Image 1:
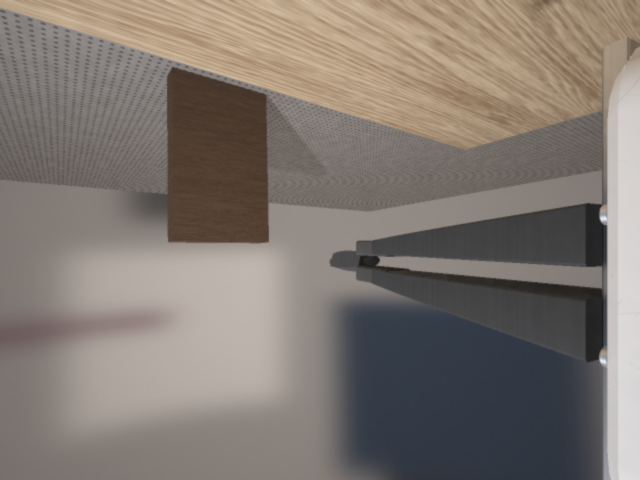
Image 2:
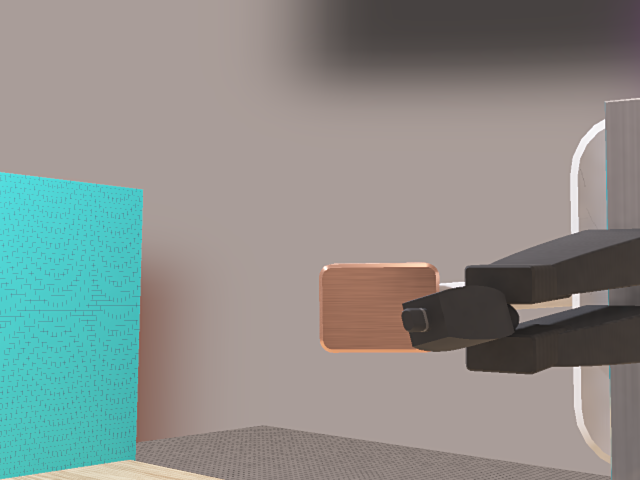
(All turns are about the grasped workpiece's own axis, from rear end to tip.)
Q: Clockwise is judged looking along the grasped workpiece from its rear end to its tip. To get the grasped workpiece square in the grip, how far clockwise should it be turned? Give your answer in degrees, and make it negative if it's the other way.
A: -16
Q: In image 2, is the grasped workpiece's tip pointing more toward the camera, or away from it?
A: Toward
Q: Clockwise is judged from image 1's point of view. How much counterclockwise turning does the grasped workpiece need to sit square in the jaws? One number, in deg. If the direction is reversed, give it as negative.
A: 16
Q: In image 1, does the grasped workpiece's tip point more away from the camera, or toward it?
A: Away
